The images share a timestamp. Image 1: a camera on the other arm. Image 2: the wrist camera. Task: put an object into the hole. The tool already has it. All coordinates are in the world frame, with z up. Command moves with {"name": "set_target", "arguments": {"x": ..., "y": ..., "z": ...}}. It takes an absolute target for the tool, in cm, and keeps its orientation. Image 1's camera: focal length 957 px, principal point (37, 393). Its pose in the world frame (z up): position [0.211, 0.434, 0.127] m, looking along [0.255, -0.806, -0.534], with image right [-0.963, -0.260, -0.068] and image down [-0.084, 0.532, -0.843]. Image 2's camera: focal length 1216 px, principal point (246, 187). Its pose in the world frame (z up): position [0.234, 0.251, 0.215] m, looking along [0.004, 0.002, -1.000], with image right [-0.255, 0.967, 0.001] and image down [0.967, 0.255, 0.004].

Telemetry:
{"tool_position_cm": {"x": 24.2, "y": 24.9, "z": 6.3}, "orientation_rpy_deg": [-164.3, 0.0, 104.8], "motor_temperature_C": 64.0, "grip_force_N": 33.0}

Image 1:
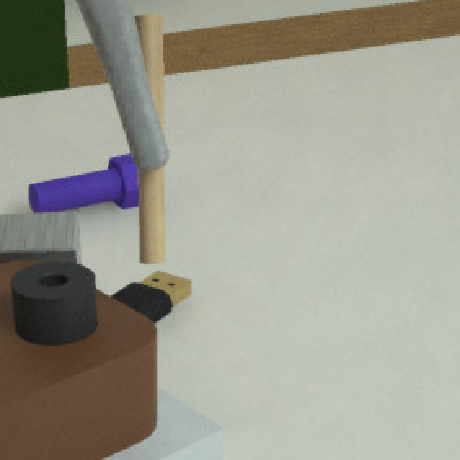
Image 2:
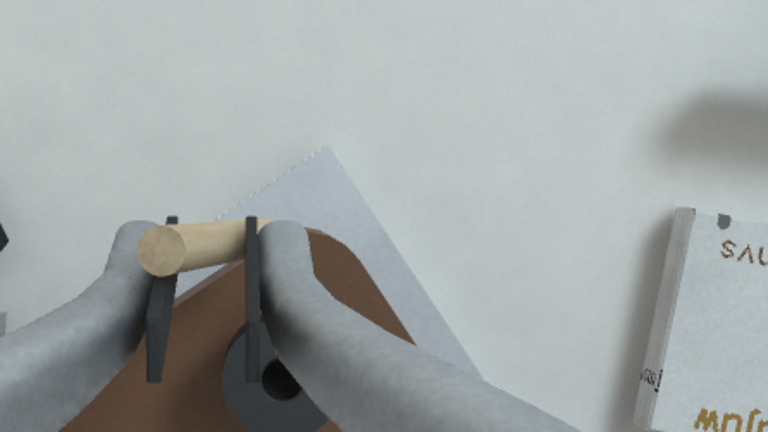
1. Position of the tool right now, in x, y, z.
{"x": 24.2, "y": 24.9, "z": 6.3}
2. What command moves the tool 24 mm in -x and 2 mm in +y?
{"name": "set_target", "arguments": {"x": 21.8, "y": 25.1, "z": 6.3}}
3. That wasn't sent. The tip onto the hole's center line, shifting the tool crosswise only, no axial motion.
{"name": "set_target", "arguments": {"x": 26.1, "y": 25.7, "z": 6.3}}
